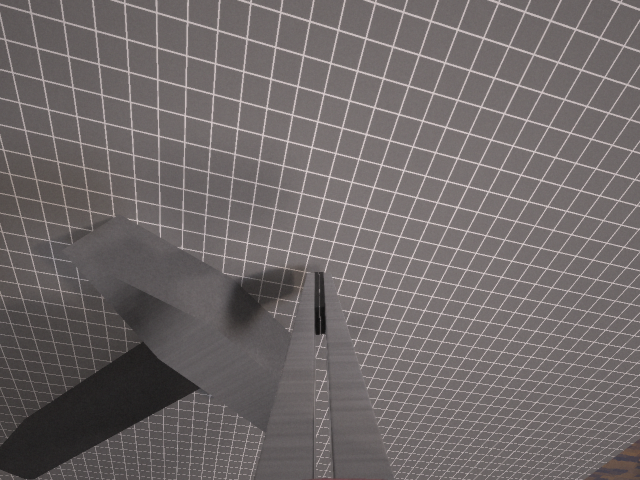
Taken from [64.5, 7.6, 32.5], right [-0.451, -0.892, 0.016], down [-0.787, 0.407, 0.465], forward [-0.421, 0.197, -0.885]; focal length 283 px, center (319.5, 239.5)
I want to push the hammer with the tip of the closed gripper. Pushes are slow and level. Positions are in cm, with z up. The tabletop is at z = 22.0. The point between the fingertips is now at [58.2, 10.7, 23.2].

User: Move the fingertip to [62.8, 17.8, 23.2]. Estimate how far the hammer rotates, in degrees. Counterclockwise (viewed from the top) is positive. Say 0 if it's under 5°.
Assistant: 20
